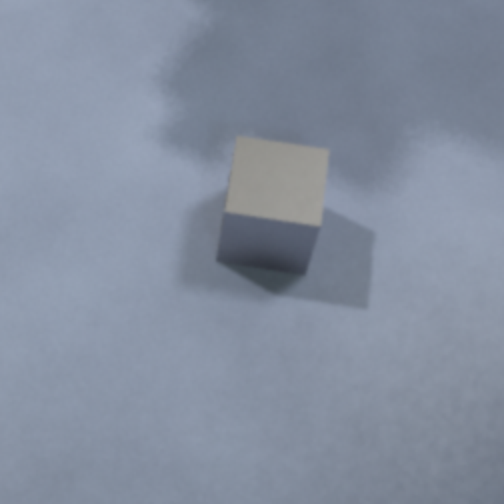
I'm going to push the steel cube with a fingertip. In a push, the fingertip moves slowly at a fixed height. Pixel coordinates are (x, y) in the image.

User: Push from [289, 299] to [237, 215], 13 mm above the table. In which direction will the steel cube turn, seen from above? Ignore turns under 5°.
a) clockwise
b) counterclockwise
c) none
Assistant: a
